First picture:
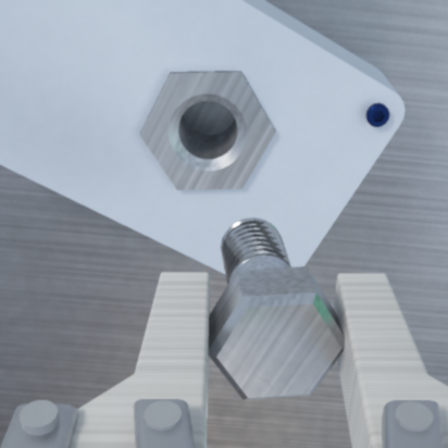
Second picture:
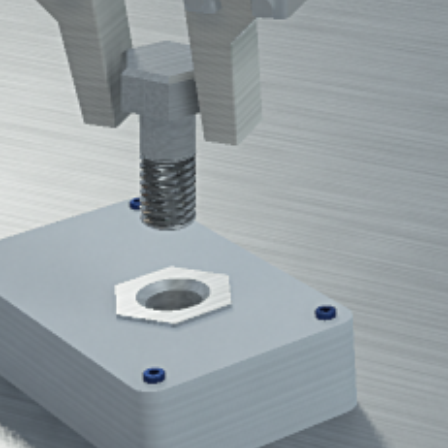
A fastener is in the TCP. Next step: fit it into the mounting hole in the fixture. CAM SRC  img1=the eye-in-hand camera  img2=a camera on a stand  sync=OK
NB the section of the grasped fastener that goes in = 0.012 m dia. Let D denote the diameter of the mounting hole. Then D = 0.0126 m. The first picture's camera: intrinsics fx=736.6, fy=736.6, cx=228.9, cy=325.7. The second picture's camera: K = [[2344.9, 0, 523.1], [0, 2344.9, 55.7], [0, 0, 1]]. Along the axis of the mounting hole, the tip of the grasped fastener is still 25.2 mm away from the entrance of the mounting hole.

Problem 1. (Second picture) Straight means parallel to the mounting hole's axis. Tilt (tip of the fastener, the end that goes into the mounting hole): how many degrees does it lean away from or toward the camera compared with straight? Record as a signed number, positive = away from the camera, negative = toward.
3°
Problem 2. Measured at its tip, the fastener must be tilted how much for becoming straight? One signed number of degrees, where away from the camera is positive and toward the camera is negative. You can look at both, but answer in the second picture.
-3°
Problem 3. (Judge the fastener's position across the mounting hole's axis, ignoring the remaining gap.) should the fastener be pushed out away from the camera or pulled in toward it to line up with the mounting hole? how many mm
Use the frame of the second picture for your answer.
pushed out away from the camera, 16 mm
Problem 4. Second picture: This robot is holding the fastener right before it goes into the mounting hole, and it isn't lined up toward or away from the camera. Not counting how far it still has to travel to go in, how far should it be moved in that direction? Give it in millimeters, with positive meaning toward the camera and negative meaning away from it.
-16 mm
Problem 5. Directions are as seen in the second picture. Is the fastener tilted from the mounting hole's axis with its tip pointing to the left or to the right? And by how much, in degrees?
4° left
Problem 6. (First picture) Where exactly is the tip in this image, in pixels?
(251, 244)
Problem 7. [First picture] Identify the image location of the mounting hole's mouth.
(207, 133)
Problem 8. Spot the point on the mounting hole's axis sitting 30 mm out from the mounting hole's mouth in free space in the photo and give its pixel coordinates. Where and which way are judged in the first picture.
(204, 185)
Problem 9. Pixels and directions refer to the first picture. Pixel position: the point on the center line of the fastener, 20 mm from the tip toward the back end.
(265, 297)
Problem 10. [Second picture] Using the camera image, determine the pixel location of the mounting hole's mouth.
(173, 294)
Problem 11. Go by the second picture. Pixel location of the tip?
(168, 219)
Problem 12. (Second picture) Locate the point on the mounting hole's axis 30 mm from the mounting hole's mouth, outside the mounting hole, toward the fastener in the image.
(162, 168)
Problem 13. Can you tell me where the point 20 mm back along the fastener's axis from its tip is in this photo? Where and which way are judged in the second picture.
(167, 132)
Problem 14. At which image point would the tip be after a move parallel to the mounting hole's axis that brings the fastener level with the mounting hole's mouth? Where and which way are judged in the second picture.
(176, 327)
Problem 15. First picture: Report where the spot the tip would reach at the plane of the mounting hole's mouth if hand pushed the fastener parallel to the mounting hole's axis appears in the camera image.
(248, 194)
